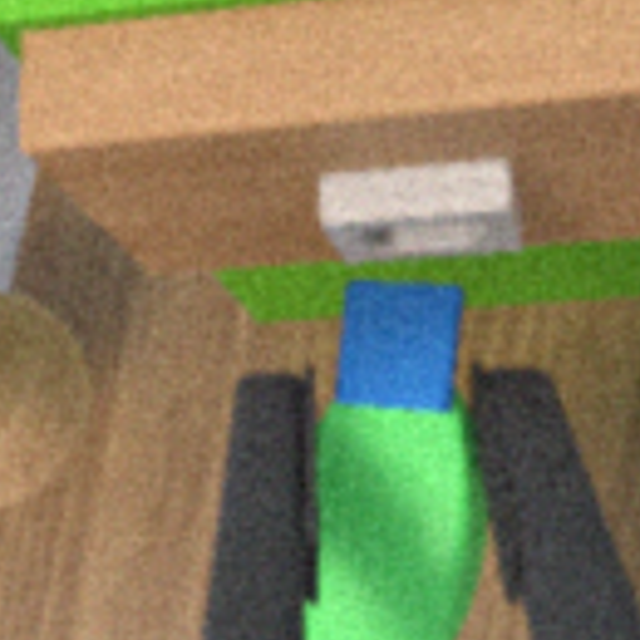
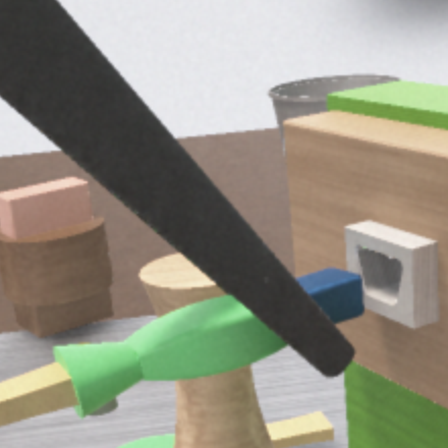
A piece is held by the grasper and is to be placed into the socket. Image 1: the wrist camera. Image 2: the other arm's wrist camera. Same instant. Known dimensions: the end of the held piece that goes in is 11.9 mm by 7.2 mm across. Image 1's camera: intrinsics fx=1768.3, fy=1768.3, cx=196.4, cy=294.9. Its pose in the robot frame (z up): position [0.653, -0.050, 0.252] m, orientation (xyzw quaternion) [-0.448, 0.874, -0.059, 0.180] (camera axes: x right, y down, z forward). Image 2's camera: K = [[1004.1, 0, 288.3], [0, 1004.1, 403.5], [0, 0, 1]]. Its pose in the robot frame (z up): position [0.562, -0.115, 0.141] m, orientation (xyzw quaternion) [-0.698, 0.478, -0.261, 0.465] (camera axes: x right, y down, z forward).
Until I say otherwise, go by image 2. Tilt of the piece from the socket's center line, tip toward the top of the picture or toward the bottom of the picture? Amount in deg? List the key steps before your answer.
Tip at (350, 291)
50 mm back along its center line: (49, 388)
If it were straight, that would be at (56, 378)
The difference has a component of 8.3 px toward the bottom of the picture
At about 7.02 px/mm, that's 8.3 / 7.02 = 1.2 mm
Its rear end leans asin(1.2 / 50) = 1° that way, so its tip points toward the top of the picture
=> 1° up

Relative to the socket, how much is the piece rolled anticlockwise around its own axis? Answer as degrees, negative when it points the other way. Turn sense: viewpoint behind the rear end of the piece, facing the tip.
9

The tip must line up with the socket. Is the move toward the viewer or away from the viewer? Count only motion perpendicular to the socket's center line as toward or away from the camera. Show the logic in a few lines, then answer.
Image 2: tip at (350, 291), socket at (378, 276)
Image 1: tip at (414, 289), socket at (424, 237)
Let g be the gap along the axis, d the offset away from image 2's camera, and s the offset downward in image 2
s ≈ 1.0 mm
In image 2 it looks 5.0 mm out along the axis: 0.83 g + 0.56 d = 5.0
In image 1 it looks -1.2 mm across the axis (right is positive): -0.86 d + 0.51 s = -1.2
Solving: g = 4.7 mm, d = 2.0 mm
=> toward

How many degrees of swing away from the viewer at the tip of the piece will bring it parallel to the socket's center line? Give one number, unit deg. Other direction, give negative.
10
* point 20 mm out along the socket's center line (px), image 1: (431, 440)
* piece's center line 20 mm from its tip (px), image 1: (392, 494)
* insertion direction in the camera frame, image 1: [0.00, -0.96, 0.27]
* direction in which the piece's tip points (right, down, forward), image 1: [0.12, -0.98, 0.15]
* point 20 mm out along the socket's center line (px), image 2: (273, 307)
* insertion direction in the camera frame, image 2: [0.84, -0.29, 0.45]
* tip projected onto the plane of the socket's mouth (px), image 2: (373, 284)
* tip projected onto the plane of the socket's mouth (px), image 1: (412, 243)

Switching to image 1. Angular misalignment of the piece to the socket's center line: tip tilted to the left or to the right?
right

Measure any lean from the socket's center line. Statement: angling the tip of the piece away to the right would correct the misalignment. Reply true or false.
false
